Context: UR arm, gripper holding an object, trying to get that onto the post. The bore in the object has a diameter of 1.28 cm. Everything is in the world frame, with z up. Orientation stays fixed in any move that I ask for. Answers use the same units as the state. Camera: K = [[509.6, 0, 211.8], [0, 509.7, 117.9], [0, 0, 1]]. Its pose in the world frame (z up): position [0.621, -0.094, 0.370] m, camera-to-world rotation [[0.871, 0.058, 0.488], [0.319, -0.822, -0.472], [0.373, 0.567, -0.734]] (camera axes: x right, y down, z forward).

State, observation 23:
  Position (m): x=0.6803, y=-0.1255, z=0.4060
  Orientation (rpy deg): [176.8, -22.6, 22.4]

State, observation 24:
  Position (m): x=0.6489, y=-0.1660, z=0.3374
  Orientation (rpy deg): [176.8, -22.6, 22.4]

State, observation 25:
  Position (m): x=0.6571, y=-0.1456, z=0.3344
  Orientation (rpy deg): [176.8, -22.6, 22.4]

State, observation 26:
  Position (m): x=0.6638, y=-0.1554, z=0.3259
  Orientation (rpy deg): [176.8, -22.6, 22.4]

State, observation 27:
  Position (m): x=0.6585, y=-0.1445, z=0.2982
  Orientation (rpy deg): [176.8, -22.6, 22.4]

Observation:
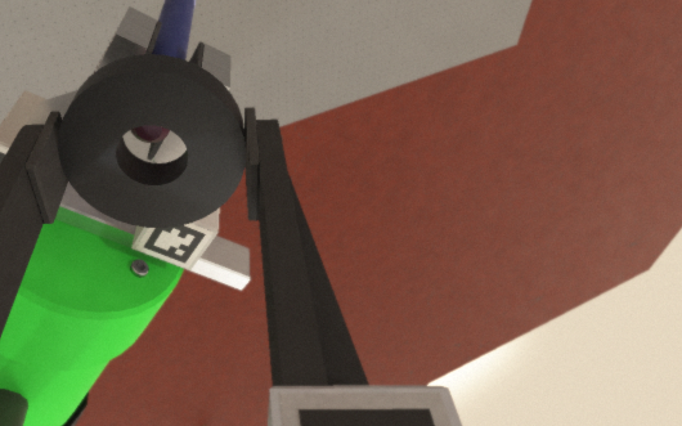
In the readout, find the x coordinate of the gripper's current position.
0.6585
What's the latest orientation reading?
[176.8, -22.6, 22.4]
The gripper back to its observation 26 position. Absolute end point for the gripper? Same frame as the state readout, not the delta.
x=0.6638, y=-0.1554, z=0.3259
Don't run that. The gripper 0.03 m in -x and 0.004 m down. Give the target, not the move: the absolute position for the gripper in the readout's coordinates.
x=0.6285, y=-0.1445, z=0.2942
